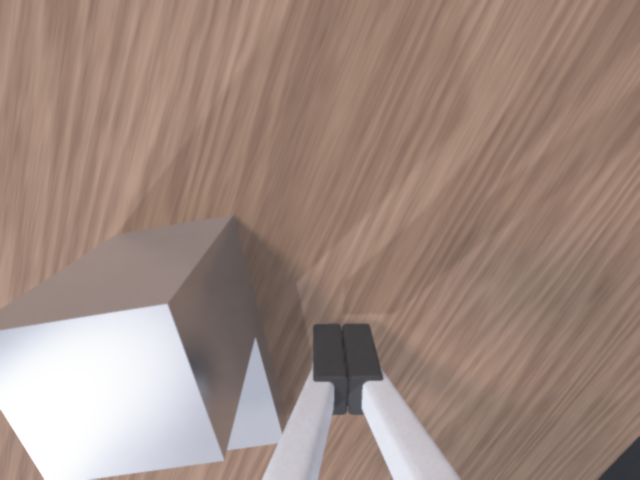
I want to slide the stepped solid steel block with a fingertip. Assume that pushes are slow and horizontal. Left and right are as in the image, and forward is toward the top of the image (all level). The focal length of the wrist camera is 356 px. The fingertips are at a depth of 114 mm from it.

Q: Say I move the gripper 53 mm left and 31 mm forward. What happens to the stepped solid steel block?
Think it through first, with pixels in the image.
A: The push goes from (341, 339) to (158, 251).
In the image, it goes mostly left.
The center of mass is at (175, 340). Projected to the push's height, it's at (190, 314).
The push's line passes above the center of mass.
Pushing left, above the center of mass, turns it counterclockwise.
Answer: It slides, and turns counterclockwise by about 35° (seen from above).

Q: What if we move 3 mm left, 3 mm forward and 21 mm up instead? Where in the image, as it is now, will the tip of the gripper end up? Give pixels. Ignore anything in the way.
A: (335, 378)
